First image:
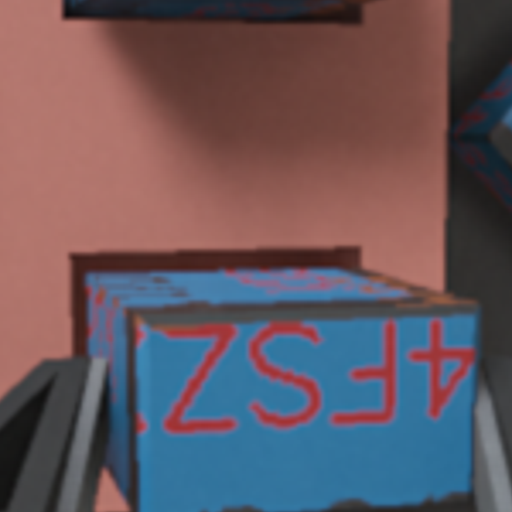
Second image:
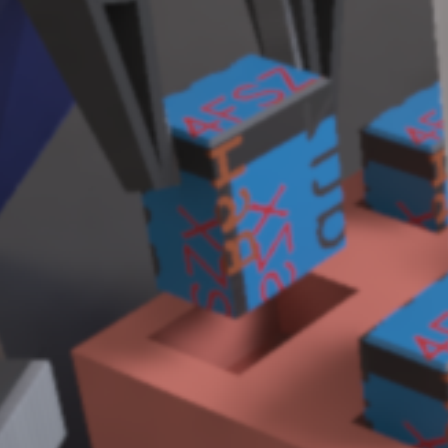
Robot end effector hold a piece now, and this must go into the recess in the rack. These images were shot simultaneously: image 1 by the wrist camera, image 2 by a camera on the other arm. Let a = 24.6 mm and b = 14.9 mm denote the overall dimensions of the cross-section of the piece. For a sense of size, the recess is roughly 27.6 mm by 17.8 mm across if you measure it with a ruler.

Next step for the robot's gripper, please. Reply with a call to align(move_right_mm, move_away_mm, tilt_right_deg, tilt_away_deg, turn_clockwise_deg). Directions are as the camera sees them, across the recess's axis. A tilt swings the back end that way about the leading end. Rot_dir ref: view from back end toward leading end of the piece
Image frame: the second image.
align(-0.7, -0.5, 0, 0, 0)
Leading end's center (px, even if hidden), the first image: (228, 355)
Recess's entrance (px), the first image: (220, 344)
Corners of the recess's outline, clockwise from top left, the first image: (68, 252), (362, 246), (360, 430), (74, 446)
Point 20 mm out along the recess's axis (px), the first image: (271, 379)
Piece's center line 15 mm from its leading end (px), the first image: (268, 383)
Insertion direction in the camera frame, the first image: [-0.25, -0.18, 0.95]
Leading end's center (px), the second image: (254, 271)
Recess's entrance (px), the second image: (255, 313)
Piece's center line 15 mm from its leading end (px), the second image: (243, 182)
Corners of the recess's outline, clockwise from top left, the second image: (146, 338), (271, 257), (360, 290), (238, 376)
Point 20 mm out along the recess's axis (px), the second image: (240, 198)
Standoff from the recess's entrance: 7 mm
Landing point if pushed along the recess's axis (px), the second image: (260, 311)
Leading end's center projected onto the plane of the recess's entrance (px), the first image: (211, 343)
